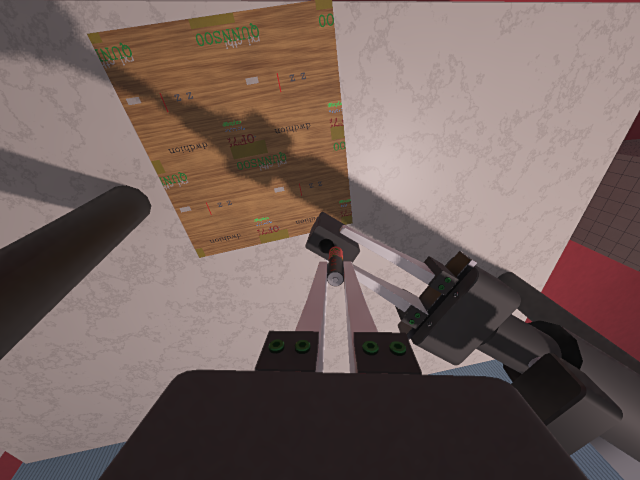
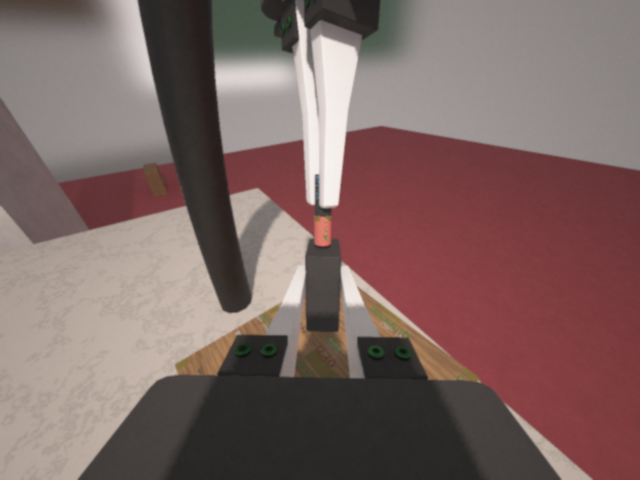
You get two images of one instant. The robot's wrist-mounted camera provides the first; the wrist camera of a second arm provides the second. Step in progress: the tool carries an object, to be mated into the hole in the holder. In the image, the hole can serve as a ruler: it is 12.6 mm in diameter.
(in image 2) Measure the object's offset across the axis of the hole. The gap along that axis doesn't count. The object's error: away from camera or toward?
Toward the camera.
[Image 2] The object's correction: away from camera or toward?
Away from the camera.
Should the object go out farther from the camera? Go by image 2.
Yes
